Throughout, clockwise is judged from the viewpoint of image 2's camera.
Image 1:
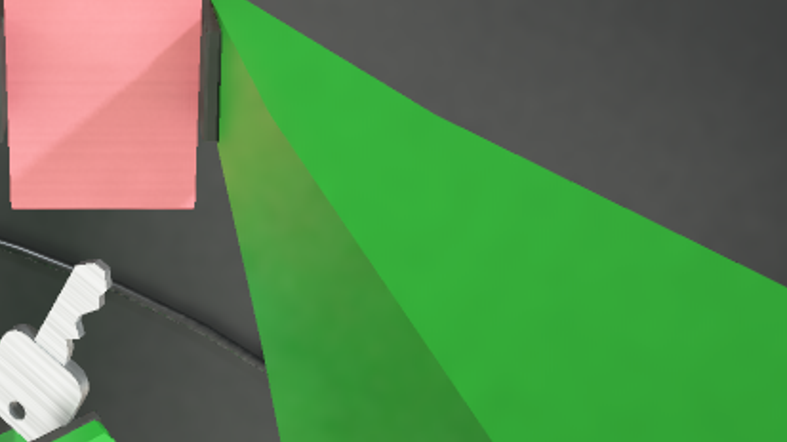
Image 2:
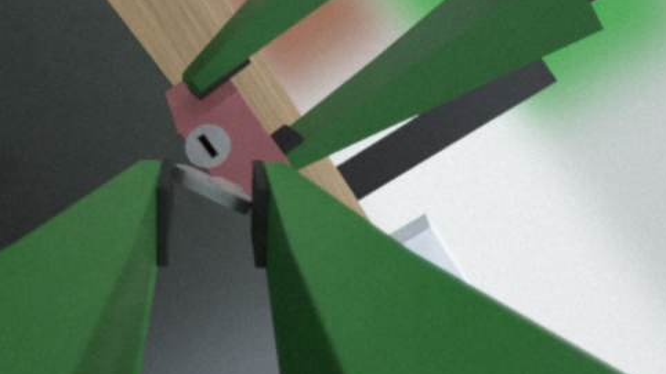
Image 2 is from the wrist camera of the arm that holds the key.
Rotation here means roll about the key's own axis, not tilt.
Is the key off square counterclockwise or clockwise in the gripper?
clockwise
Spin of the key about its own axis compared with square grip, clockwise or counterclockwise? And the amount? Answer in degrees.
clockwise, 25 deg
